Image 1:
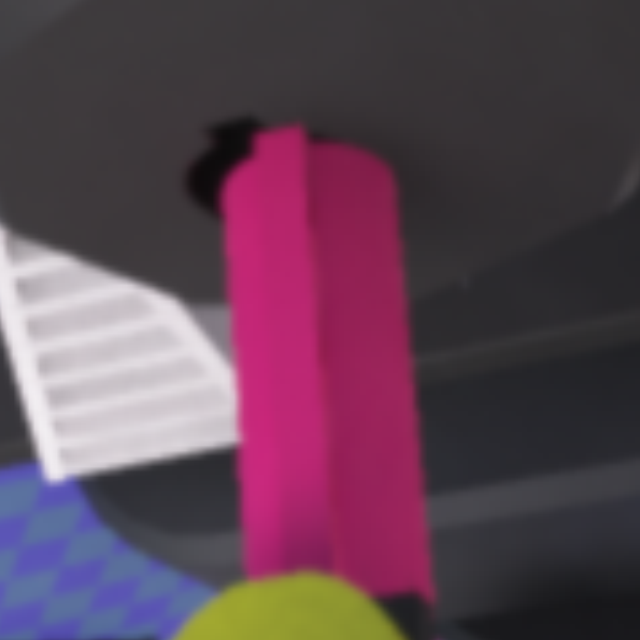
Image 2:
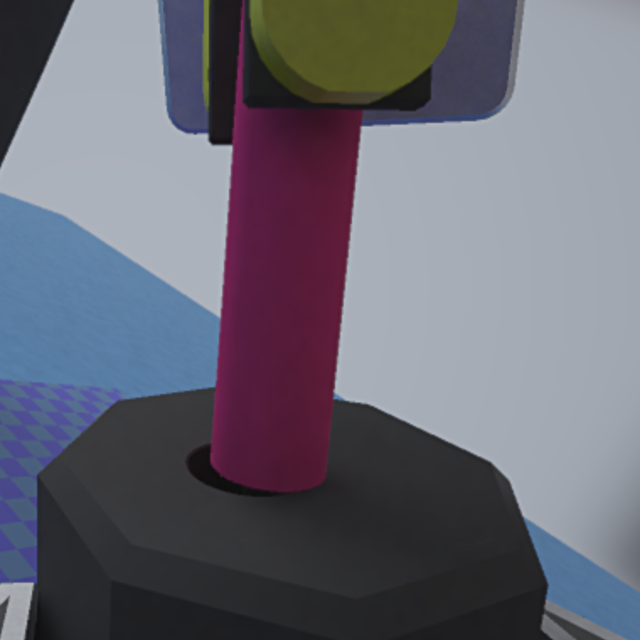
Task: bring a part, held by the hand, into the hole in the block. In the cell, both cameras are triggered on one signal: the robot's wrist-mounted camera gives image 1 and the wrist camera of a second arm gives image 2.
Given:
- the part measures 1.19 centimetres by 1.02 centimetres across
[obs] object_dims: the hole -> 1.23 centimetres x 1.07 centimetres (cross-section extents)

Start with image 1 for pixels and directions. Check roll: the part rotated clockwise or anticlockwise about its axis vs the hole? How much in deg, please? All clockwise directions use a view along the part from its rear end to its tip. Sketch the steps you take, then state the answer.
Across its tip, its midline runs from (228, 204) to (390, 171)
Matched to the hole, that would run from (231, 208) to (388, 166)
So it's rolled about 6° clockwise
So: clockwise, 6°
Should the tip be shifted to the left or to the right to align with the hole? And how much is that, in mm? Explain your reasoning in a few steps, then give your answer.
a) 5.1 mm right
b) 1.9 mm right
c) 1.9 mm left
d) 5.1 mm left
Tip at (308, 188), hole at (275, 181)
Gap along the axis ≈ 0.4 mm
Pushed straight in, it lands at (308, 182)
Its miss has a component of 32.2 px to the right
Scale that way ≈ 16.69 px/mm
Offset = 32.2 / 16.69 = 1.9 mm
So: c
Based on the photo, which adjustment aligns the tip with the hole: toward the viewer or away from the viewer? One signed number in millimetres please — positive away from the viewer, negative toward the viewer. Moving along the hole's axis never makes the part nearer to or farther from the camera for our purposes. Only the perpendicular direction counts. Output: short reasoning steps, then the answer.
Image 1: tip at (308, 188), hole at (275, 181)
Image 2: tip at (266, 468), hole at (245, 466)
Let g be the gap along the axis, d the offset away from image 1's camera, and s the offset to the right in image 1
s ≈ 1.9 mm
In image 1 it looks 0.5 mm out along the axis: 0.86 g + 0.51 d - 0.01 s = 0.5
In image 2 it looks 0.1 mm out along the axis: 0.9 g - 0.43 d - 0.04 s = 0.1
Solving: g = 0.4 mm, d = 0.4 mm
So: -0.4
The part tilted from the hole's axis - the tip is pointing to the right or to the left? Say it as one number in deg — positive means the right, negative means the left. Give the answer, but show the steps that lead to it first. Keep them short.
Tip at (308, 188)
20 mm back along its center line: (332, 496)
If it were straight, that would be at (329, 500)
The difference has a component of 3.0 px to the right
At about 17.63 px/mm, that's 3.0 / 17.63 = 0.2 mm
Its rear end leans asin(0.2 / 20) = 1° that way, so its tip points to the left
So: -1
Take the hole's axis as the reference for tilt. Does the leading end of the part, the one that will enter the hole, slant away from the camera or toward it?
away
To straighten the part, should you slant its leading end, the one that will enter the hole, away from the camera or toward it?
toward
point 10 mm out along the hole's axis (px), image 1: (285, 334)
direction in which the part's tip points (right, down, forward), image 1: [-0.07, -0.96, 0.28]
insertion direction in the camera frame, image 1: [-0.06, -0.97, 0.24]
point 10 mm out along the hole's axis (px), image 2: (252, 363)
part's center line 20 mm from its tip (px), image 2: (285, 250)
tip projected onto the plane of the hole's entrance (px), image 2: (266, 471)
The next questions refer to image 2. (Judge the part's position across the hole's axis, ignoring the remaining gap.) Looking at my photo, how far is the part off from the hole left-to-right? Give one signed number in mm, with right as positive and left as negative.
+1.9 mm
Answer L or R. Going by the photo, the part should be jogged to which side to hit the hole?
L
